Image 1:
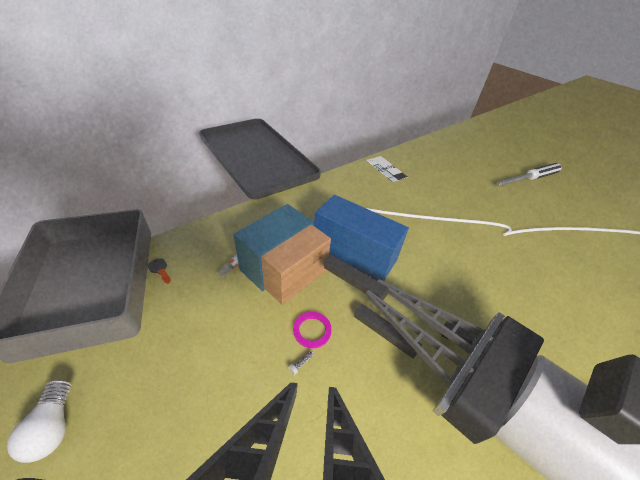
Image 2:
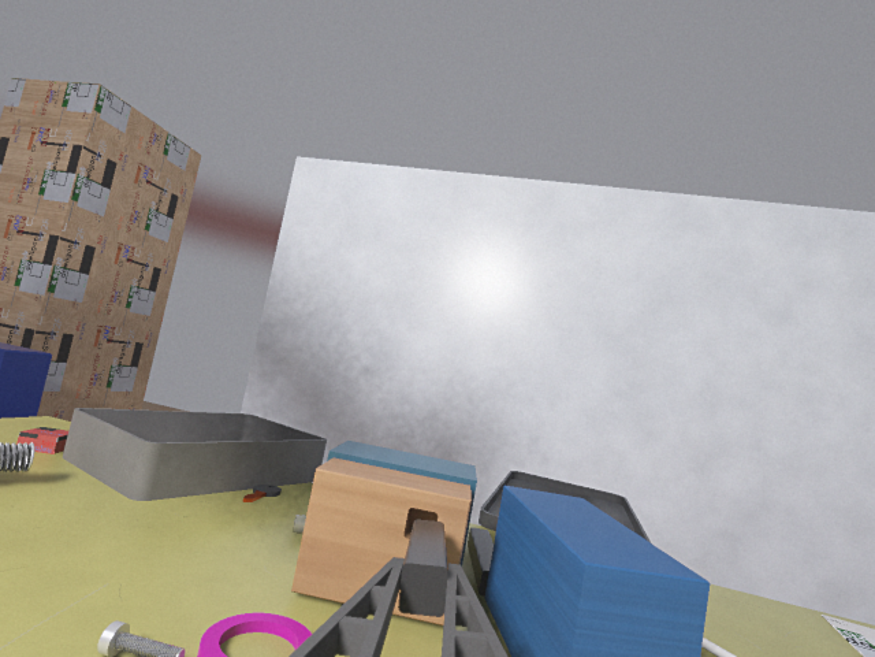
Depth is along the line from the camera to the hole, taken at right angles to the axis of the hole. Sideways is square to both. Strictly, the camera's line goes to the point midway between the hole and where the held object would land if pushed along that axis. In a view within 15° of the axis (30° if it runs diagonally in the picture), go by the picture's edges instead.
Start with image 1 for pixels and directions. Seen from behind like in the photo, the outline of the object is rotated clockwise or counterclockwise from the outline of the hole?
counterclockwise

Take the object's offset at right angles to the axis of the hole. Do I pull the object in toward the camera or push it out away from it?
Pull it in toward the camera, 2.8 mm.

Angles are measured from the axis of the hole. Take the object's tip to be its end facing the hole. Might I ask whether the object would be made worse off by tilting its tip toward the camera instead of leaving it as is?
No

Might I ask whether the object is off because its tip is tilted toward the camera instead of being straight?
No

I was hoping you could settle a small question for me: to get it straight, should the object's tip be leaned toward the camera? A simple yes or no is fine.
Yes

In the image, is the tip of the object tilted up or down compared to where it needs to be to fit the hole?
down

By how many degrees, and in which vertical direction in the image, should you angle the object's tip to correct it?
5.3° up

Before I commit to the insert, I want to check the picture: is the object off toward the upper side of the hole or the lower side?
It's off toward the upper side in the picture.

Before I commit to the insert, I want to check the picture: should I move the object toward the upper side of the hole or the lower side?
Move it toward the lower side in the picture.
